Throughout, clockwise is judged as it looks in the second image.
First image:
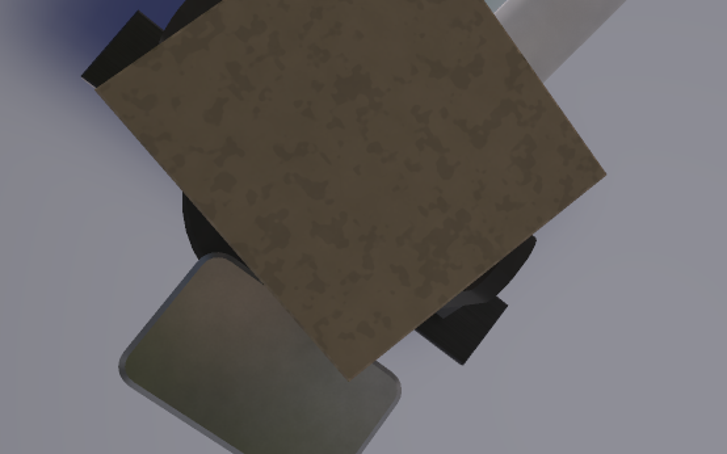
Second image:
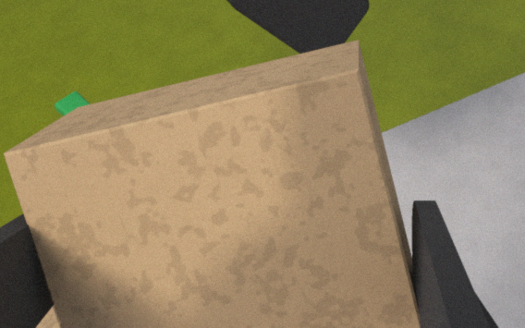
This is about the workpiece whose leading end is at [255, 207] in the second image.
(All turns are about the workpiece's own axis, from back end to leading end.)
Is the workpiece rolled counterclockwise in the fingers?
Yes
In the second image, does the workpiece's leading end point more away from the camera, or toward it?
Away
